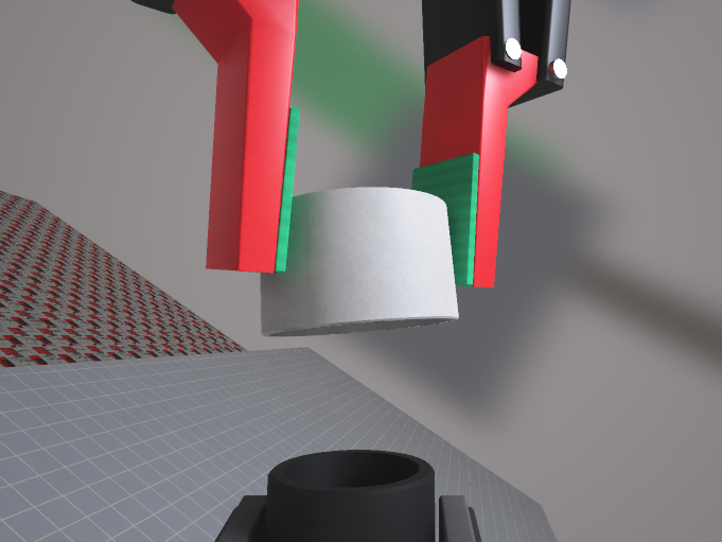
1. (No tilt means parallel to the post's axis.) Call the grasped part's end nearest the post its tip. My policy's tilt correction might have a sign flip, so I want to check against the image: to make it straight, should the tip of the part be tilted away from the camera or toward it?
The tip should be tilted away from the camera.
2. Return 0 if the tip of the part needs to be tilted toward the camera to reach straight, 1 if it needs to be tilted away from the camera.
1
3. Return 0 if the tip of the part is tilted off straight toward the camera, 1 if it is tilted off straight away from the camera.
0
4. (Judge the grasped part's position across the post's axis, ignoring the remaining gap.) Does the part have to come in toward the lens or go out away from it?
out
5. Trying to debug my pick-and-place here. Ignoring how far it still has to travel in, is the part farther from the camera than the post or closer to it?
Closer
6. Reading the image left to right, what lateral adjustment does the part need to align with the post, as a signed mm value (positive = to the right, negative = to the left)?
-1.4 mm
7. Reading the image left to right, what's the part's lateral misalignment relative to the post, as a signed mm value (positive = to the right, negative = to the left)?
+1.4 mm
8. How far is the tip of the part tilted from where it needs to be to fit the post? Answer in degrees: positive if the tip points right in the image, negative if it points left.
+5°
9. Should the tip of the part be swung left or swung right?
It should be swung left.
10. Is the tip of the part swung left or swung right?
It's swung right.
